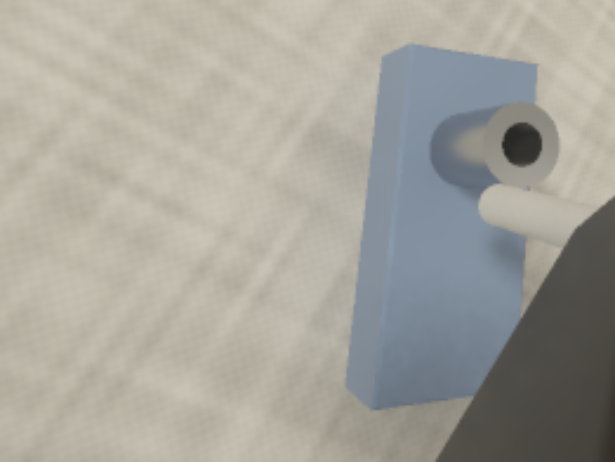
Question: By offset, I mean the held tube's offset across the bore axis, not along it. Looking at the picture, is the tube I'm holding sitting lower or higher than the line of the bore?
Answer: lower

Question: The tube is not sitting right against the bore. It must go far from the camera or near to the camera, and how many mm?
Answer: Far from the camera, by 7.2 mm.

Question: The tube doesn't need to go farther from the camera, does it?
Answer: Yes, it does.

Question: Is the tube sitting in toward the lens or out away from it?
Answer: in

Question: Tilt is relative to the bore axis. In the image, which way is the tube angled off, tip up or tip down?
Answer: Tip up

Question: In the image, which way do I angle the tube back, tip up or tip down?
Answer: Tip down
